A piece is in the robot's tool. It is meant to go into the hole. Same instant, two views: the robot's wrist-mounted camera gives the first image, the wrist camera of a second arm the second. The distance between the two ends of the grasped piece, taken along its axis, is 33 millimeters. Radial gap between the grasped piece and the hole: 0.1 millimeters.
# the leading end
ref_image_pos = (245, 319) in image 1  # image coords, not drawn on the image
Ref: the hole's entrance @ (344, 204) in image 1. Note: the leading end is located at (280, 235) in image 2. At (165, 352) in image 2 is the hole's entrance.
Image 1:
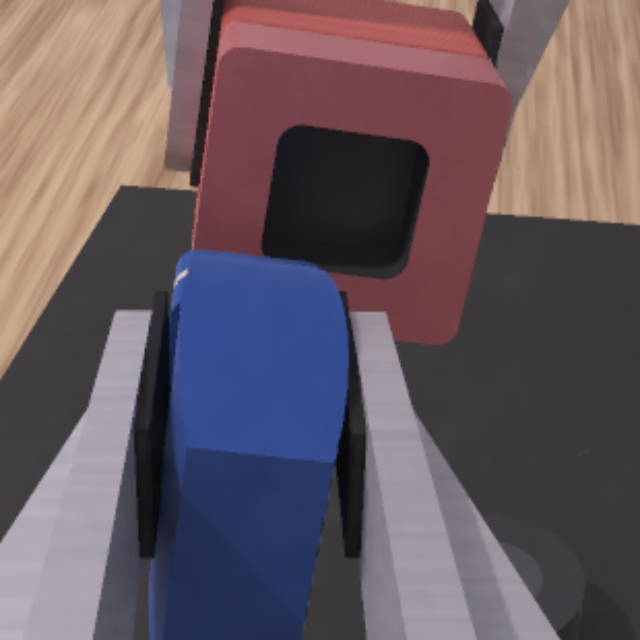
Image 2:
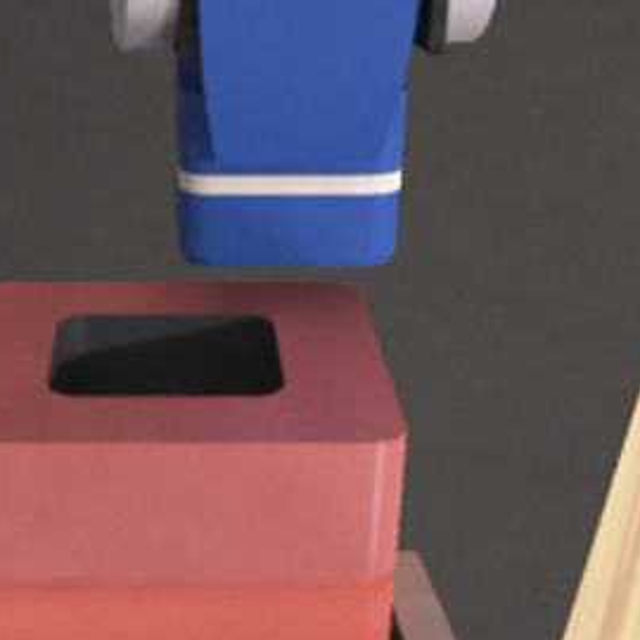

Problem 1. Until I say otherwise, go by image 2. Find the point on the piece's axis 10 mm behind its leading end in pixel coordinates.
(286, 58)
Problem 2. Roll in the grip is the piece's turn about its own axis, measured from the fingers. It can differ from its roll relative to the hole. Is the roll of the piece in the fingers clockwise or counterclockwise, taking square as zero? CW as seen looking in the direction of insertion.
Clockwise
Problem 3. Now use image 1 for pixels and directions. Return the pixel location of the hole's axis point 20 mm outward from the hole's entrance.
(362, 315)
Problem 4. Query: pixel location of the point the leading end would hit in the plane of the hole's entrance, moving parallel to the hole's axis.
(245, 300)
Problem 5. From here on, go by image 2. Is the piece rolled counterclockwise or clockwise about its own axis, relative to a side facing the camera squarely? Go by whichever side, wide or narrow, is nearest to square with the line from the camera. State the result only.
Counterclockwise
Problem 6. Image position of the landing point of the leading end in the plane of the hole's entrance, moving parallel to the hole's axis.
(277, 292)
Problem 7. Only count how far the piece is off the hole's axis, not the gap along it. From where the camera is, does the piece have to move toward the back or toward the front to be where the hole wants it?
front
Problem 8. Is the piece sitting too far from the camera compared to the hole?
Yes
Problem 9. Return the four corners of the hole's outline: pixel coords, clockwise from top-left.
(59, 313), (272, 313), (287, 397), (43, 397)
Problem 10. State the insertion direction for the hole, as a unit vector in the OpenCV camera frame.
[0.00, 0.87, 0.49]
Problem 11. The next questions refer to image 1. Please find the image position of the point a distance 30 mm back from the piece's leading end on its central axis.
(242, 541)
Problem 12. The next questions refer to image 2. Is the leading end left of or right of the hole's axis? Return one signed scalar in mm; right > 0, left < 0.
6
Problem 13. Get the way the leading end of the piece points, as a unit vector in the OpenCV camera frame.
[0.00, 0.87, 0.49]
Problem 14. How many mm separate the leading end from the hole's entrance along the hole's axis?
3 mm
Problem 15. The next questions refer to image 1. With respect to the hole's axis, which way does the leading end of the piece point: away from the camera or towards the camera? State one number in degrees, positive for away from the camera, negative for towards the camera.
0.0
